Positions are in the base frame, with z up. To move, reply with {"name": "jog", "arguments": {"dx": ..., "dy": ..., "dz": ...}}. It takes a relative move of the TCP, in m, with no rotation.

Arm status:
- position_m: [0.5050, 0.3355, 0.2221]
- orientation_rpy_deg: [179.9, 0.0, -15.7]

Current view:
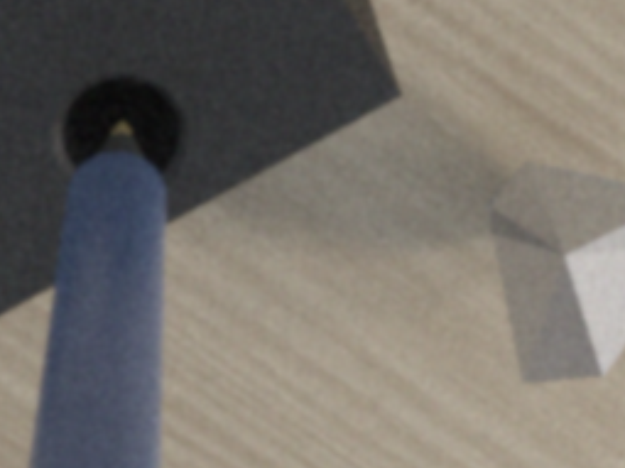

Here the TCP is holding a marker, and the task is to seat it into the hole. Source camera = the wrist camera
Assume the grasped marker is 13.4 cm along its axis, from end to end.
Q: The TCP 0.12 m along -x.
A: {"name": "jog", "arguments": {"dx": -0.1200, "dy": 0.0000, "dz": 0.0000}}
